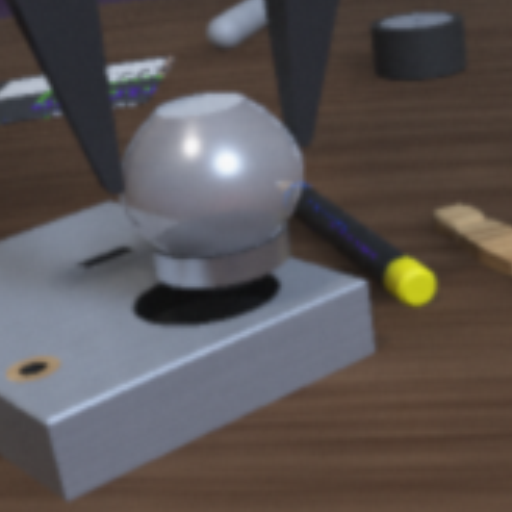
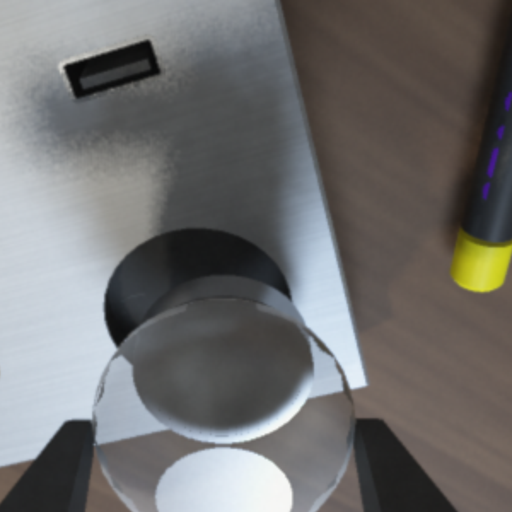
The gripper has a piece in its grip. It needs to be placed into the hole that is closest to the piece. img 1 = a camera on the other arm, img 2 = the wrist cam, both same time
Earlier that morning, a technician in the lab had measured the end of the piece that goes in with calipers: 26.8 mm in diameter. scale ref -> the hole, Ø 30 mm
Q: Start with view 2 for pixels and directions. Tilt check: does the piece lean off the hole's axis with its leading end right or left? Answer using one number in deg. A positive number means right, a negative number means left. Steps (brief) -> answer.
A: Leading end at [222, 337]
30 mm back along its center line: [223, 467]
If it were straight, that would be at [223, 467]
The difference has a component of 0.0 px right
At about 7.85 px/mm, that's 0.0 / 7.85 = 0.0 mm
Its rear end leans asin(0.0 / 30) = 0° that way
Answer: 0
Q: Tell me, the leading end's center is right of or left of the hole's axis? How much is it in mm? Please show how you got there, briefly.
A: Leading end at [222, 337], hole at [198, 313]
Gap along the axis ≈ 3.1 mm
Pushed straight in, it lands at [222, 326]
Its miss has a component of 24.7 px right
Scale that way ≈ 6.31 px/mm
Offset = 24.7 / 6.31 = 3.9 mm
Answer: Right, 3.9 mm
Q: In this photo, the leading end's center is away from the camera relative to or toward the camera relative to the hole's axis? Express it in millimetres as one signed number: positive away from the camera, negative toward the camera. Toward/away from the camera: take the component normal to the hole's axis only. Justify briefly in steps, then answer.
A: View 2: leading end at [222, 337], hole at [198, 313]
View 1: leading end at [226, 279], hole at [206, 295]
Let g be the gap along the axis, d the offset away from view 2's camera, and s the offset to the right in view 2
s ≈ 3.9 mm
In view 2 it looks 3.6 mm out along the axis: 0.53 g + 0.85 d - 0.02 s = 3.6
In view 1 it looks 2.4 mm out along the axis: 0.93 g - 0.35 d + 0.09 s = 2.4
Solving: g = 3.1 mm, d = 2.4 mm
Answer: +2.4
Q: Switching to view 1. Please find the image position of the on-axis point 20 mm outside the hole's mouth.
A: [190, 200]
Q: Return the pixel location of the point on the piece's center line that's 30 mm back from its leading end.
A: [203, 133]
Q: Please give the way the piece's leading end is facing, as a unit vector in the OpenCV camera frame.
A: [0.09, 0.87, 0.49]
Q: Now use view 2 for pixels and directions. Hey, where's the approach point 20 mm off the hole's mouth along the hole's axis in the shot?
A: [195, 390]
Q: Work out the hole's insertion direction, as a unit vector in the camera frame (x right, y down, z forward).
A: [0.02, -0.56, 0.83]
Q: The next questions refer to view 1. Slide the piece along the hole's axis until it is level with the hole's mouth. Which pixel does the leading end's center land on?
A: [228, 293]
